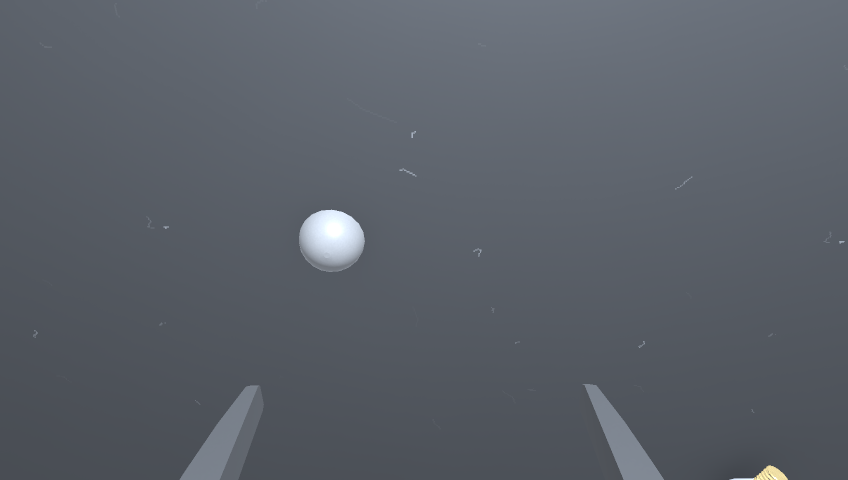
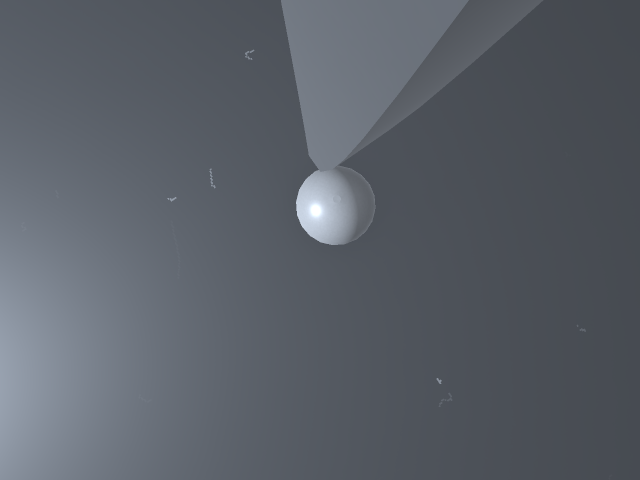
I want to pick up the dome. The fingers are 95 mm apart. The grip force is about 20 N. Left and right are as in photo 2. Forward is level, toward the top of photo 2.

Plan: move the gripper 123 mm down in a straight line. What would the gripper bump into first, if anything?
The dome
